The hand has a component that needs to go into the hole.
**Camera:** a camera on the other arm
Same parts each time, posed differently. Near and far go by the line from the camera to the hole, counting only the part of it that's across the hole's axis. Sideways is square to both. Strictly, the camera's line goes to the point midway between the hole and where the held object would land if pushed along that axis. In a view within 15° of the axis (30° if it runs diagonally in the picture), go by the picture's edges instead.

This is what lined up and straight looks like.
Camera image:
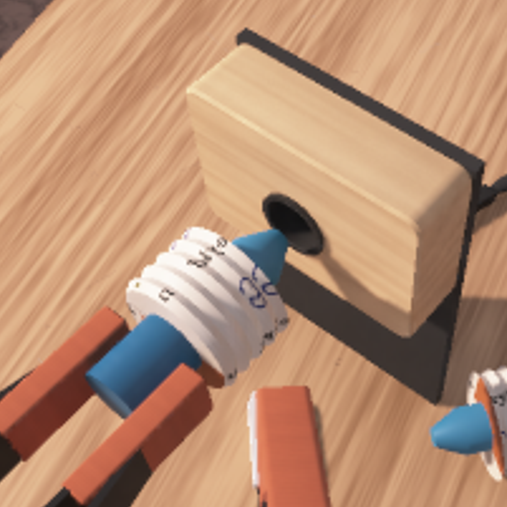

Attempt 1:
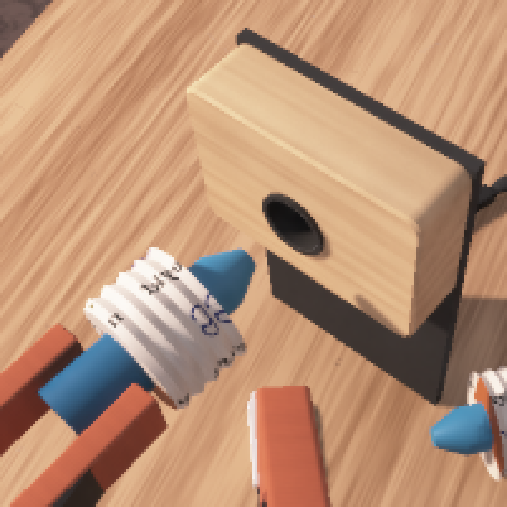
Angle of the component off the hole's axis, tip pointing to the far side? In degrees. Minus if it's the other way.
-6.8
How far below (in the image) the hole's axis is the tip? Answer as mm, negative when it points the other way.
-2.4
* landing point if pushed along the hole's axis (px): (285,221)

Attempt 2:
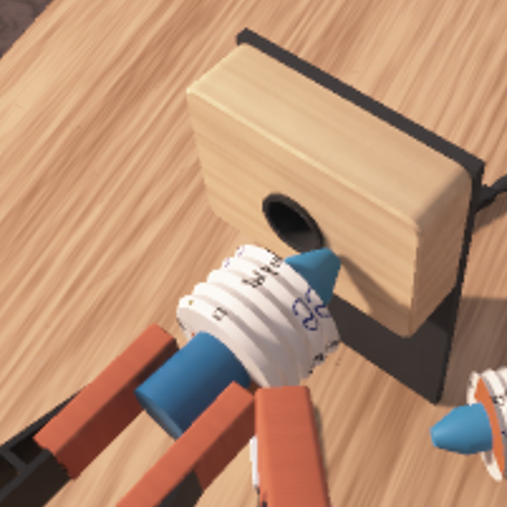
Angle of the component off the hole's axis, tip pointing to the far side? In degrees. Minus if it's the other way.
-1.2
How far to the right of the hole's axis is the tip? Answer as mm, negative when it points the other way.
15.1
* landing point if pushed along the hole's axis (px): (334,255)

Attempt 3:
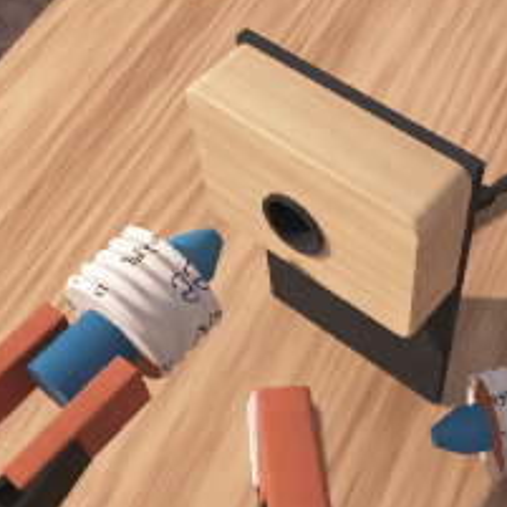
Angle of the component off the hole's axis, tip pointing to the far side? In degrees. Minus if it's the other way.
0.7
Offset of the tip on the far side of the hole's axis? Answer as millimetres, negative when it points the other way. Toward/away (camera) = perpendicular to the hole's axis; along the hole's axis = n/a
19.5
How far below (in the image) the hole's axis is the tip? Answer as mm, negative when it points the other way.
-14.1
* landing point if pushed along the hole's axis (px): (240,212)

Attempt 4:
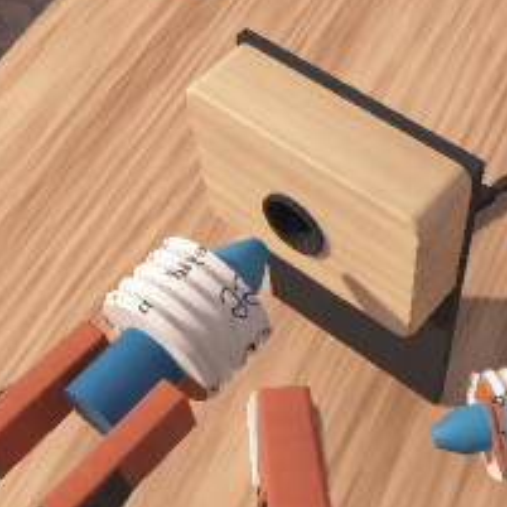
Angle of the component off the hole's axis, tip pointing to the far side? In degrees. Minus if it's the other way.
1.4
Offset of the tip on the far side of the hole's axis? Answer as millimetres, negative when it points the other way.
-2.4
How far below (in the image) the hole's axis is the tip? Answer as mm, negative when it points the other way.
-2.3
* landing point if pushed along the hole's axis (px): (288,219)

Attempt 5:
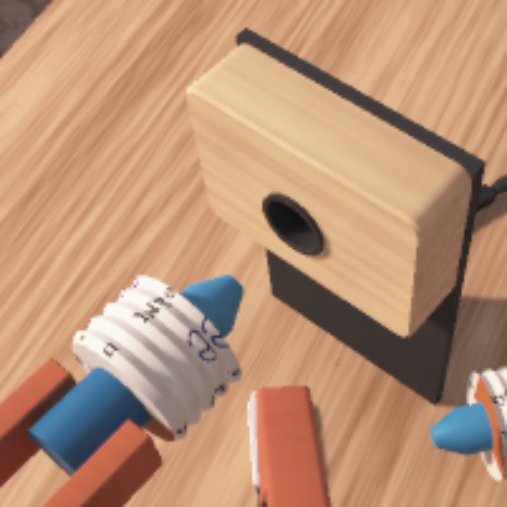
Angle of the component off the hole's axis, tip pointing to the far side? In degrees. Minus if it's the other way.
0.0
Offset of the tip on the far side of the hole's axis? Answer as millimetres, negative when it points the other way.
-0.1
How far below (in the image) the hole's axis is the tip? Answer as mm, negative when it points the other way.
0.4
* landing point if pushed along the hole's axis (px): (292,227)

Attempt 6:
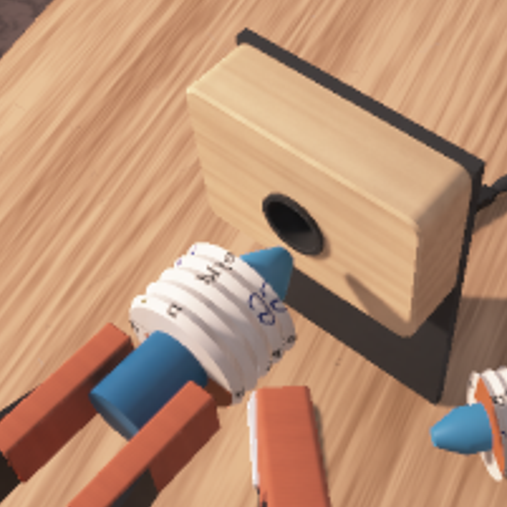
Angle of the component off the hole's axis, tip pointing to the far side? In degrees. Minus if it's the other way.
3.1
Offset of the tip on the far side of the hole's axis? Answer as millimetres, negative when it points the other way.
-2.8
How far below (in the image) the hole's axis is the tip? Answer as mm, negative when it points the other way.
4.7
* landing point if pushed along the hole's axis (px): (305,235)

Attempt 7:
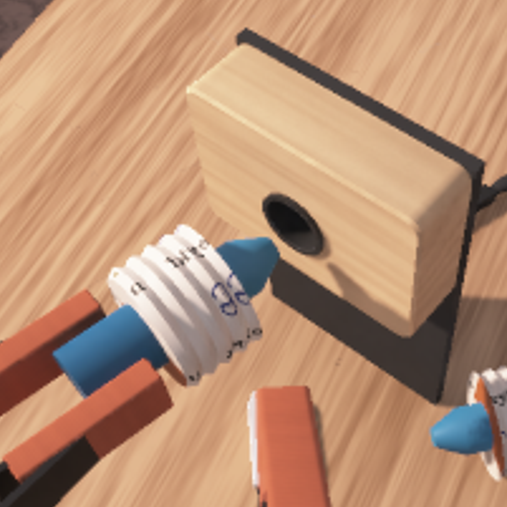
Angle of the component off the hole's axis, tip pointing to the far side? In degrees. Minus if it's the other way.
-6.1
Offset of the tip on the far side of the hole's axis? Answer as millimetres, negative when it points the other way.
-0.1
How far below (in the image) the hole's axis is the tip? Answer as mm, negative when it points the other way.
0.4
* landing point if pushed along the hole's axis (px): (292,227)
